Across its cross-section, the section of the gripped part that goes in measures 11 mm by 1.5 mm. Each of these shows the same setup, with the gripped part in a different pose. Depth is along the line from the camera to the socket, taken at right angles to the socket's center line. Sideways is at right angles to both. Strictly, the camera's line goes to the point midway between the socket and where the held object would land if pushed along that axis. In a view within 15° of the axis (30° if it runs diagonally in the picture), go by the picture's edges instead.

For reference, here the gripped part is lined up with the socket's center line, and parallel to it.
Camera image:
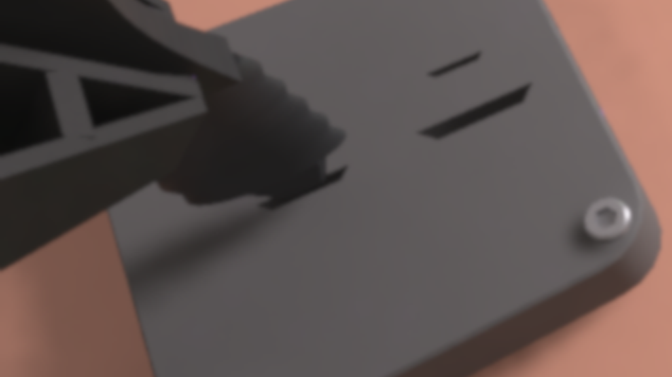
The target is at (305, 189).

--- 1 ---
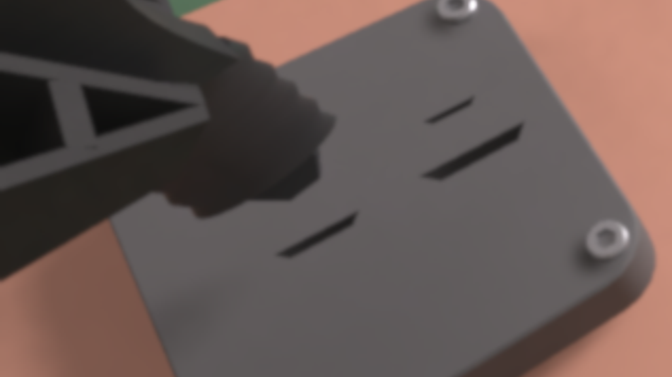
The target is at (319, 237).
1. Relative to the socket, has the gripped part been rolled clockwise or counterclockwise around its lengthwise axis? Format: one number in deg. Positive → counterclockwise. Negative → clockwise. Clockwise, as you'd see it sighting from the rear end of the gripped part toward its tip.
+12

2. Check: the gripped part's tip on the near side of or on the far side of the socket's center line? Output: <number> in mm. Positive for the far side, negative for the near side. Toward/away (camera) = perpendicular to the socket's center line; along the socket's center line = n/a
-1

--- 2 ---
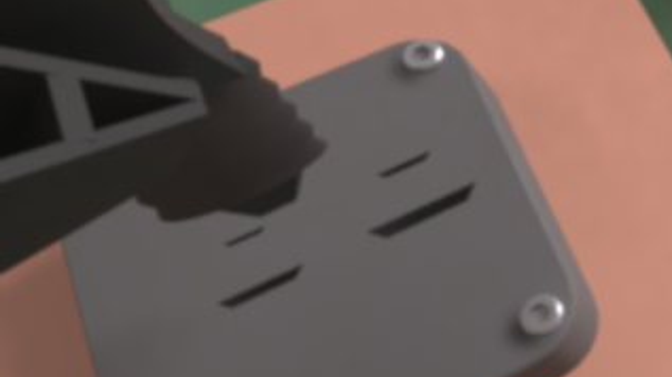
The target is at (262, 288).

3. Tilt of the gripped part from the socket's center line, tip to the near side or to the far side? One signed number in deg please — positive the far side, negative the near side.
+2

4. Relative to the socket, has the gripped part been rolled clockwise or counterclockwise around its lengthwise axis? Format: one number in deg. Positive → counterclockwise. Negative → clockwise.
+8

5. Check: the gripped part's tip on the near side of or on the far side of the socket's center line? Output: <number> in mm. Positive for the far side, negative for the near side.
-6

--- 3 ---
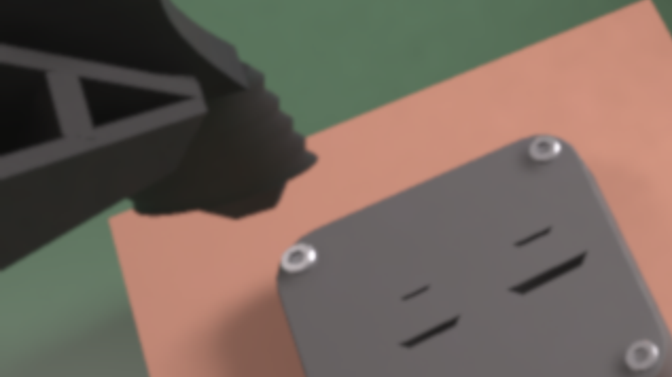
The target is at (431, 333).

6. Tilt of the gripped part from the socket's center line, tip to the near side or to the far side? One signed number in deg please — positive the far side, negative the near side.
+5

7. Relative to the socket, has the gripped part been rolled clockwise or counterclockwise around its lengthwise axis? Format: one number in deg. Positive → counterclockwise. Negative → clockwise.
0

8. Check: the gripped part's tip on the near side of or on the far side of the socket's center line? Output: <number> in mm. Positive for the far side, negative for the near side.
-2

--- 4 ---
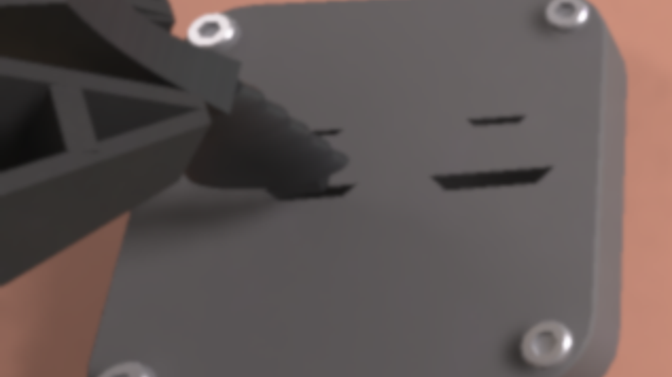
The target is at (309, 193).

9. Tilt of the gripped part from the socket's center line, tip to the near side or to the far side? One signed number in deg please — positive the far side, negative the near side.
0

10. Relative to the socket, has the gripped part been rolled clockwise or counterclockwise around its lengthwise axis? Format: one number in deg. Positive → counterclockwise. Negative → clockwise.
0

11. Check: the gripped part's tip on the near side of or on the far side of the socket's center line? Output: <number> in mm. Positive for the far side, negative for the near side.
0

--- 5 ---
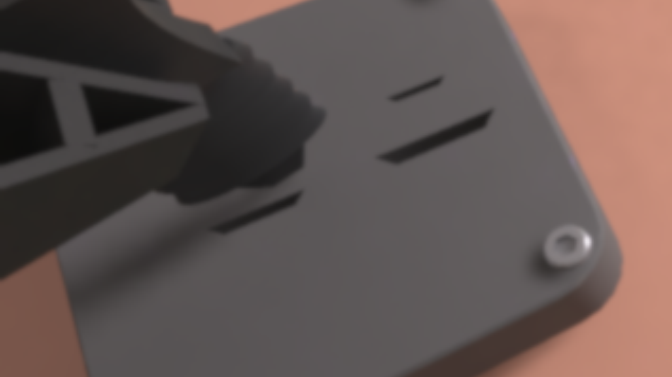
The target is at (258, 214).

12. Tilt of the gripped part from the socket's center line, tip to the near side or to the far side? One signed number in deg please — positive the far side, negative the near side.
+5

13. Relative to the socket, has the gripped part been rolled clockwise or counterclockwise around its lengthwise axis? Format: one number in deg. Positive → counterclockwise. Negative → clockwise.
+14

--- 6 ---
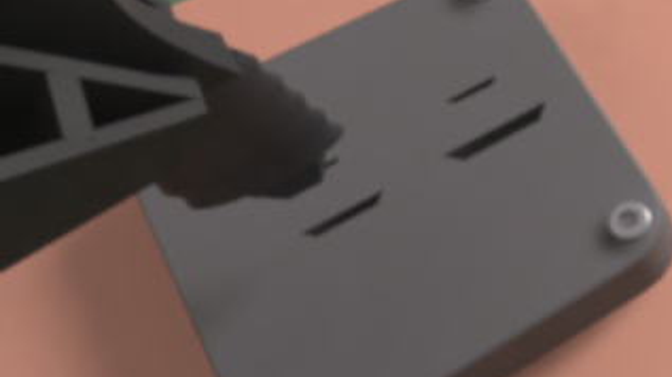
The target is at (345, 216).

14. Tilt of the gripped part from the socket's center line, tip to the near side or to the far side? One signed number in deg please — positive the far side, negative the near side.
0

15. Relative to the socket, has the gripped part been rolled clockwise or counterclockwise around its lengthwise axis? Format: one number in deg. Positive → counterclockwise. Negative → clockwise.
0

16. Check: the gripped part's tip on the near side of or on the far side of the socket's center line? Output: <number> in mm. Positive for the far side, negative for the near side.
0

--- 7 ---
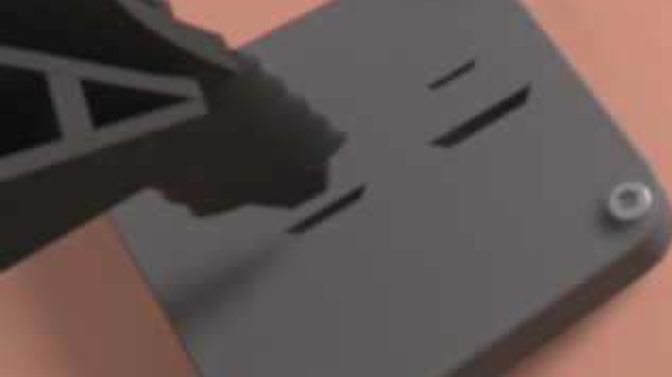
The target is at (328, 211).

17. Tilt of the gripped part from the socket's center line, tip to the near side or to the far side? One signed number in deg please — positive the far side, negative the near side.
-5

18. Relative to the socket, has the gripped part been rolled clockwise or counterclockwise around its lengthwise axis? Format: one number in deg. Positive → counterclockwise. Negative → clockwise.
-3

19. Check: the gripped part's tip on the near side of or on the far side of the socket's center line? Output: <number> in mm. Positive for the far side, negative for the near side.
0
